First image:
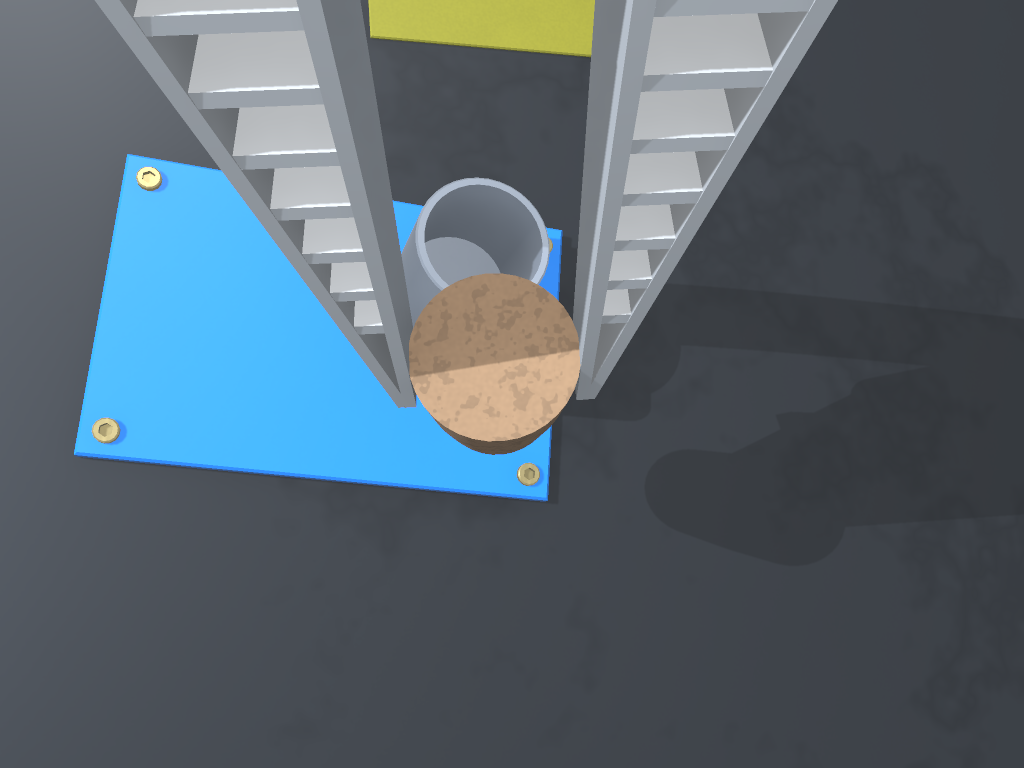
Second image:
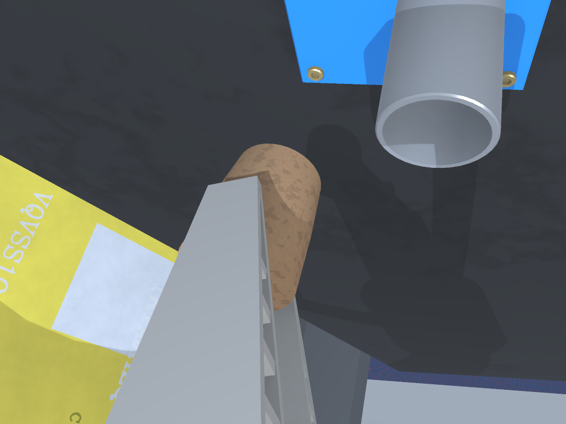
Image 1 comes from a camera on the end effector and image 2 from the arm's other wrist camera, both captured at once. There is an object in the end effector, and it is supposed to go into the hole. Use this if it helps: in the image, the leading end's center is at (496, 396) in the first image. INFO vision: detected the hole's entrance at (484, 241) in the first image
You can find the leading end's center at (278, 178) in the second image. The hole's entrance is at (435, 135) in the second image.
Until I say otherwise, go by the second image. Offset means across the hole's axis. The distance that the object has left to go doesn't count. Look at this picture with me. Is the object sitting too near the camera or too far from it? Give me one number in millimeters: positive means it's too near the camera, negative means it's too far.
-6.6 mm
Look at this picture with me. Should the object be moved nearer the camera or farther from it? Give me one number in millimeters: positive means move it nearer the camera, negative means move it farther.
+6.6 mm
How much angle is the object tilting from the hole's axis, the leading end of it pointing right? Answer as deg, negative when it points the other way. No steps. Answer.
4.0
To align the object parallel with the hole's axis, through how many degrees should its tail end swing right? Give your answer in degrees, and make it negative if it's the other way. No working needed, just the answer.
4.0
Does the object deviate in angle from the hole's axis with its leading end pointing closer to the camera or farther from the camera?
Farther
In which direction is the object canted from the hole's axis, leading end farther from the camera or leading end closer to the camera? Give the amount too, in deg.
Farther, 15.0°
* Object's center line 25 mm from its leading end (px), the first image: (494, 361)
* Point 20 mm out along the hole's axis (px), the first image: (512, 200)
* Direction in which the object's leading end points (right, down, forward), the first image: [-0.01, 0.21, 0.98]
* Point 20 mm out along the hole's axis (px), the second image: (427, 212)
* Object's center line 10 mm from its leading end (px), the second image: (265, 208)
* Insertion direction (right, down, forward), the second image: [0.22, -0.87, 0.44]
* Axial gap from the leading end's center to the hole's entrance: 14.5 mm
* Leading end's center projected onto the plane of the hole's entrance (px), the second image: (291, 128)
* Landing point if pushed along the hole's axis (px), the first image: (476, 411)
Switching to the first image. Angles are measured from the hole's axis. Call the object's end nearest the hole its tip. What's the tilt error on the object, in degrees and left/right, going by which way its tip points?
15.5° right
